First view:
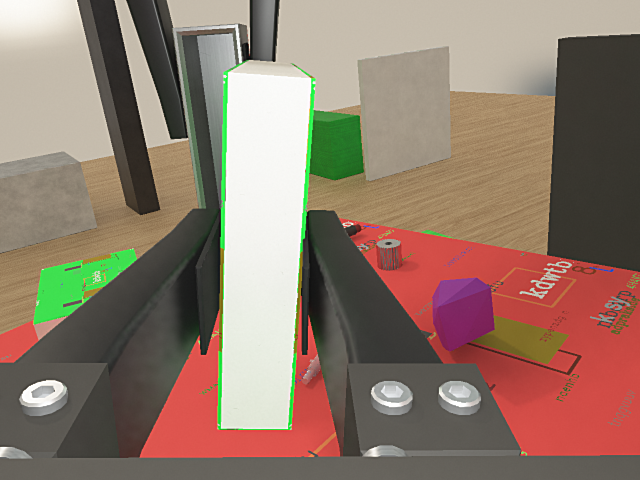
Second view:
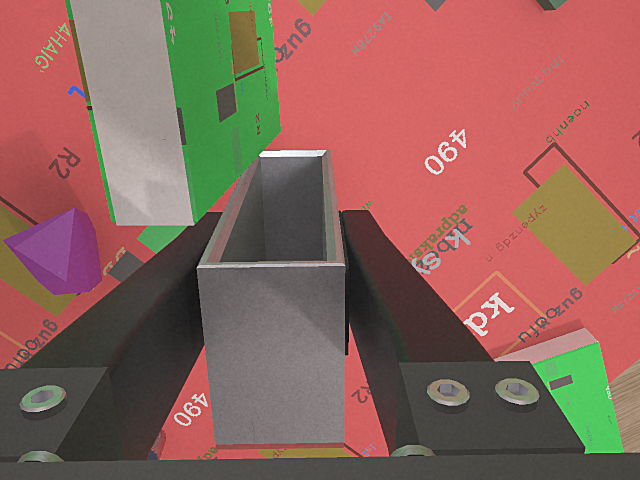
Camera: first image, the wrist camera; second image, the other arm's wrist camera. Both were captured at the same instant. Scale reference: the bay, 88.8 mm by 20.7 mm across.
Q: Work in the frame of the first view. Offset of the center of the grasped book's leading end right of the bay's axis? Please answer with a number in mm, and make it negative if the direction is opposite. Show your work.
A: Leading end at (265, 165), bay at (220, 142)
Gap along the axis ≈ 3.2 mm
Pushed straight in, it lands at (265, 164)
Its miss has a component of 44.7 px right
Scale that way ≈ 2.29 px/mm
Offset = 44.7 / 2.29 = 19.5 mm
Final answer: 19.5
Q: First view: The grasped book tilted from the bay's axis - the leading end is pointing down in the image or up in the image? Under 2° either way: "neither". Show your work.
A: Leading end at (265, 165)
50 mm back along its center line: (264, 194)
If it were straight, that would be at (259, 196)
The difference has a component of 2.4 px up in the image
At about 2.75 px/mm, that's 2.4 / 2.75 = 0.9 mm
Its tail end leans asin(0.9 / 50) = 1° that way, so its leading end points down in the image
Final answer: neither
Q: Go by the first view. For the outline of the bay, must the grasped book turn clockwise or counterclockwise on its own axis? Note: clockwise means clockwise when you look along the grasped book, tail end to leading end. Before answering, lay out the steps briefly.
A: Across its leading end, its midline runs from (245, 164) to (285, 166)
Matched to the bay, that would run from (246, 167) to (285, 164)
So it's rolled about 8° clockwise
Final answer: Counterclockwise
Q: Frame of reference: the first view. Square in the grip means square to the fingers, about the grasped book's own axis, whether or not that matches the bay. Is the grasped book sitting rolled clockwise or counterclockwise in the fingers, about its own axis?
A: Clockwise
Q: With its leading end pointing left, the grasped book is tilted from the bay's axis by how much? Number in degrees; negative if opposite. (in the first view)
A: 2
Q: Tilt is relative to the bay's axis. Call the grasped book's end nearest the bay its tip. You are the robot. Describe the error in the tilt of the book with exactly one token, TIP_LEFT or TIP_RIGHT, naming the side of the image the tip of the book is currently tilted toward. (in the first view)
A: TIP_LEFT
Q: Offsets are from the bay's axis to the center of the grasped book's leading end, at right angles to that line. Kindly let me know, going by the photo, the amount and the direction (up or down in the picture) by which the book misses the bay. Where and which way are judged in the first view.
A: Down, 9.6 mm
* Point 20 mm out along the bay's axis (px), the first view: (214, 151)
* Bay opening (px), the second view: (284, 189)
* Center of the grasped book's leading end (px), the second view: (217, 168)
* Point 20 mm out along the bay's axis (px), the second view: (281, 112)
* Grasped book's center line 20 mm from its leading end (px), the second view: (208, 94)
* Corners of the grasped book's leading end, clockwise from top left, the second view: (116, 224), (231, 135), (278, 134), (195, 224)
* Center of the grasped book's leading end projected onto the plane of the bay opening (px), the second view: (218, 179)
